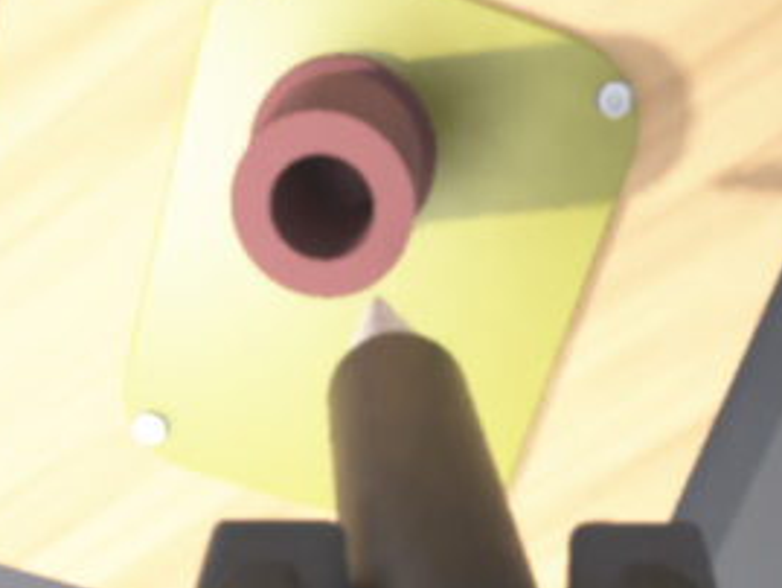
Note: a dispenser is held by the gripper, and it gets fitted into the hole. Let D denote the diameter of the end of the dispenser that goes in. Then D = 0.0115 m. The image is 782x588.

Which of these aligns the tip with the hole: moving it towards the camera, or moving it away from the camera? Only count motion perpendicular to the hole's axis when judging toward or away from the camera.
Towards
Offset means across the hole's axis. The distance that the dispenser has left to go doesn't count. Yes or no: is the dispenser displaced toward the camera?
No
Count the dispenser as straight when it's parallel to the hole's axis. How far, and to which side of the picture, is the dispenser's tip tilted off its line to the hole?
7° to the left
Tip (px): [377, 305]
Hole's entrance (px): [322, 208]
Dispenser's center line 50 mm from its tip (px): [417, 493]
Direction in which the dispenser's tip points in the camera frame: [-0.13, -0.48, 0.87]
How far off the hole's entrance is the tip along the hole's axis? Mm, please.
Hard to tell from nearly end-on: probably 0 to 12 mm. A side view would settle it.
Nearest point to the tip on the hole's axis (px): [315, 224]
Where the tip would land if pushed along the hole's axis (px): [381, 287]
